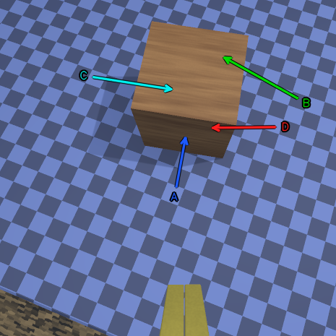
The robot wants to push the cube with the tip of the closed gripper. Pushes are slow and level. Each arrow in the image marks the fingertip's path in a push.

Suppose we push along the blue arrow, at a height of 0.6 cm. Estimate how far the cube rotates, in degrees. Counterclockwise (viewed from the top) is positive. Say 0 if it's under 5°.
0
